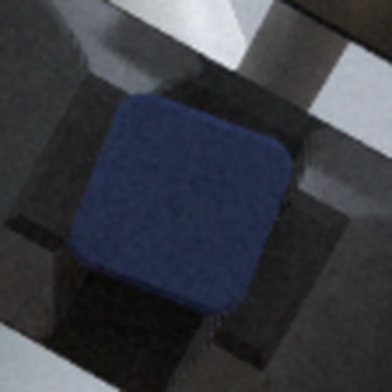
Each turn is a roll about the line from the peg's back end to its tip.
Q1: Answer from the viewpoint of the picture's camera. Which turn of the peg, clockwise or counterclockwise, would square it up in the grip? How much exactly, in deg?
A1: 9° clockwise
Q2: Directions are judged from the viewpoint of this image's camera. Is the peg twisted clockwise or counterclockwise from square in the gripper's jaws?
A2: Counterclockwise
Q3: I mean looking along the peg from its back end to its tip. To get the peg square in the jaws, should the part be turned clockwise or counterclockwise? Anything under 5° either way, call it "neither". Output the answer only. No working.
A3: Counterclockwise
